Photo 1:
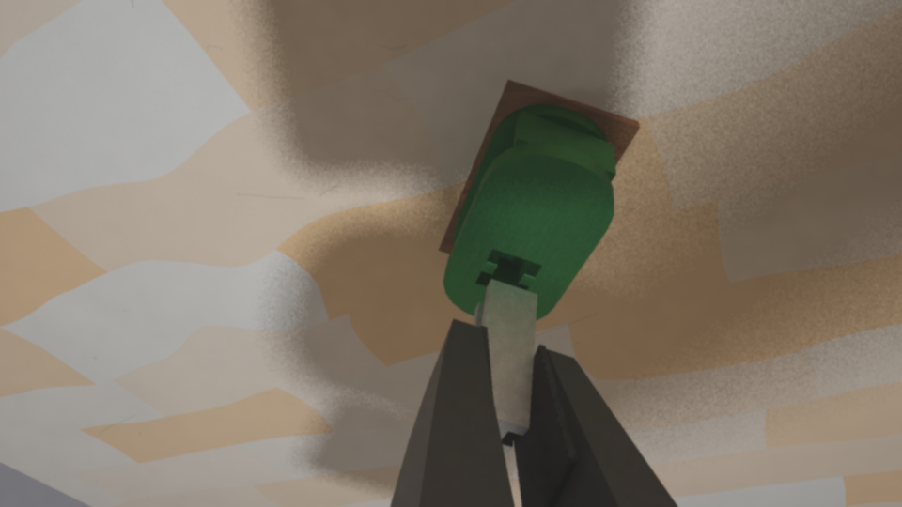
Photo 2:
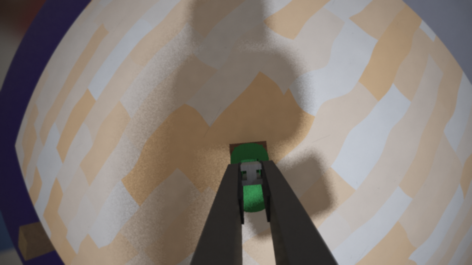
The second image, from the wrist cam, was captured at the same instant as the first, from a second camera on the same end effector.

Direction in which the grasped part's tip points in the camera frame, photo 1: [0.15, -0.67, 0.73]
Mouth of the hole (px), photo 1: (508, 274)
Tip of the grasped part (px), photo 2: (250, 169)
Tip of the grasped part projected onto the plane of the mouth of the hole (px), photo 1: (509, 273)
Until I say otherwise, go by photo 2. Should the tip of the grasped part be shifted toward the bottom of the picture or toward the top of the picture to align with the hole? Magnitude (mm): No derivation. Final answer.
0.7 mm up
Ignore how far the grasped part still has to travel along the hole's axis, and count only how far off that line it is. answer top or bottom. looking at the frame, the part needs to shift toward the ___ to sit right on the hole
top
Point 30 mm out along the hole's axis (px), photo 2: (251, 171)
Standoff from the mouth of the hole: 9.7 mm
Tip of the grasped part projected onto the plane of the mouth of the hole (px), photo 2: (250, 168)
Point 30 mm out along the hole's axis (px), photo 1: (496, 373)
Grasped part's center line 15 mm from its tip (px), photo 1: (499, 352)
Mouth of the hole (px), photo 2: (250, 167)
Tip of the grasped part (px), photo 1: (505, 301)
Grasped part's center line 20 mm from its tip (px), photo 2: (251, 172)
